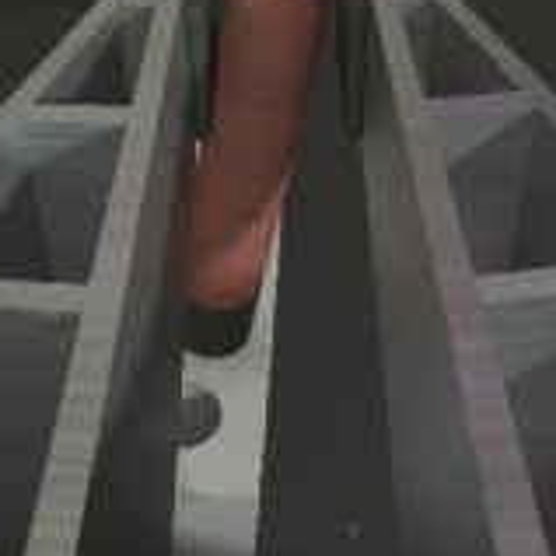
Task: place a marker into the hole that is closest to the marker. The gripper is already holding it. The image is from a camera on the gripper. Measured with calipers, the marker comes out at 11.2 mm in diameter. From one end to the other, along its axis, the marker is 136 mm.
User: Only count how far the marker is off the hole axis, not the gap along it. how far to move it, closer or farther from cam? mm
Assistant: closer, 10.1 mm
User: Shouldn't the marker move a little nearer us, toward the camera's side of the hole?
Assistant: Yes
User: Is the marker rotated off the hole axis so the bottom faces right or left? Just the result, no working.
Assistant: left
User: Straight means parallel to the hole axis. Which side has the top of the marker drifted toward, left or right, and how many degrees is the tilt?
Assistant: Right, 7°
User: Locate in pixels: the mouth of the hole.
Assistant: (177, 413)
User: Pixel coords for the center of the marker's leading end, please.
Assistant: (209, 331)
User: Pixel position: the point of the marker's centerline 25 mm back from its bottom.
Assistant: (232, 220)
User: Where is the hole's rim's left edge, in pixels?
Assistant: (132, 413)
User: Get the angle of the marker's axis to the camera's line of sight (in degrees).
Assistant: 36
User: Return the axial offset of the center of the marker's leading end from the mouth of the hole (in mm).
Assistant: 6.9
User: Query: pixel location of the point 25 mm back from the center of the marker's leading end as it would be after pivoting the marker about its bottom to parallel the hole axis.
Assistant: (208, 219)
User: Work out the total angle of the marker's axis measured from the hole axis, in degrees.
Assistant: 7
